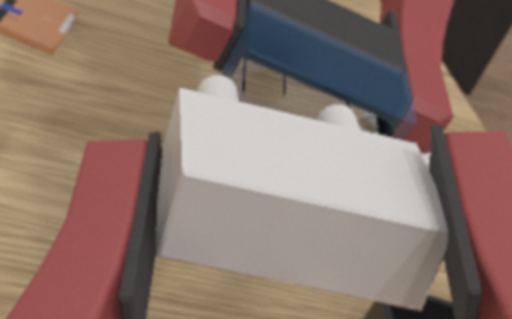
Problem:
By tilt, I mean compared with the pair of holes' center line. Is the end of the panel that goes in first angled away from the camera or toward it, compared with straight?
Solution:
away

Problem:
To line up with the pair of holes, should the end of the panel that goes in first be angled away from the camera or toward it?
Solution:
toward

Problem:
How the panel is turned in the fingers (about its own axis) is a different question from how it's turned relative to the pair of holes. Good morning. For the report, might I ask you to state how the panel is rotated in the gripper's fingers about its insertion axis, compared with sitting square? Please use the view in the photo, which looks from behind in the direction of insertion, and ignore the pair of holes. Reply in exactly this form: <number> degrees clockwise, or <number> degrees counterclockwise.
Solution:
19 degrees clockwise

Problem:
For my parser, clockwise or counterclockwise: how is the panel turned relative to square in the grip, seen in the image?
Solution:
clockwise

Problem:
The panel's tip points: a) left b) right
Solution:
a

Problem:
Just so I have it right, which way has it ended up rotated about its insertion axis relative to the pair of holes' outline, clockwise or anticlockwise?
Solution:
Anticlockwise

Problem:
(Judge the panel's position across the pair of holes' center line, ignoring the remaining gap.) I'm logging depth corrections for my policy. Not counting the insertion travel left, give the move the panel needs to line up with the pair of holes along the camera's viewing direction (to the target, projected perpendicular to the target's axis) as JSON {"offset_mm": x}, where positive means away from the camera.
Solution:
{"offset_mm": 3.5}

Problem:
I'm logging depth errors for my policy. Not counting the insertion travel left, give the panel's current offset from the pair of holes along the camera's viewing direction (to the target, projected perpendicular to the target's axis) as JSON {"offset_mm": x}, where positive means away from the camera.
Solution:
{"offset_mm": -3.5}

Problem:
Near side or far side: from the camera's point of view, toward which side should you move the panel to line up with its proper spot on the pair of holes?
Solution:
Far side

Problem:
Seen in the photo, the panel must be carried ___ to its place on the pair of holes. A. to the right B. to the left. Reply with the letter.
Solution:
A

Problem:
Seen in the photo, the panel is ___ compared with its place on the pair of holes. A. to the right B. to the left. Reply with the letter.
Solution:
B
